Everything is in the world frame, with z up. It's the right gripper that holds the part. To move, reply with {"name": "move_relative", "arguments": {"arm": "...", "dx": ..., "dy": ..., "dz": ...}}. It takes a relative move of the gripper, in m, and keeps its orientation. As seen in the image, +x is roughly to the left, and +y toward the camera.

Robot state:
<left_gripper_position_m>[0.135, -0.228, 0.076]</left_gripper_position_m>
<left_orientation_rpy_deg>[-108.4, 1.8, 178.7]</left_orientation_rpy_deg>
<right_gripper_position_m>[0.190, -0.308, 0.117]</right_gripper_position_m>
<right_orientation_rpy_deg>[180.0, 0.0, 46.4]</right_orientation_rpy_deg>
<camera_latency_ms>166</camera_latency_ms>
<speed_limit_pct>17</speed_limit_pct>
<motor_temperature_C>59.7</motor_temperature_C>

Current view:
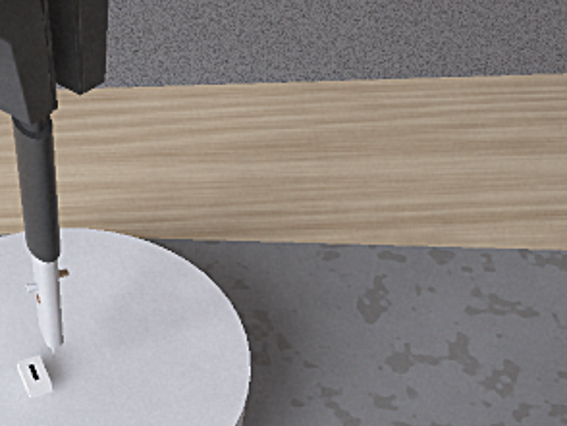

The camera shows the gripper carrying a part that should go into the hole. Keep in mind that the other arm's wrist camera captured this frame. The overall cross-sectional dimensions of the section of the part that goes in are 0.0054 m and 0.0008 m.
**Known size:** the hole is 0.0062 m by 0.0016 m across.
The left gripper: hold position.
{"name": "move_relative", "arguments": {"arm": "left", "dx": 0.000, "dy": 0.000, "dz": 0.000}}
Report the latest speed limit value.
17%
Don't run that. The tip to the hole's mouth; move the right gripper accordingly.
{"name": "move_relative", "arguments": {"arm": "right", "dx": 0.006, "dy": 0.000, "dz": -0.010}}
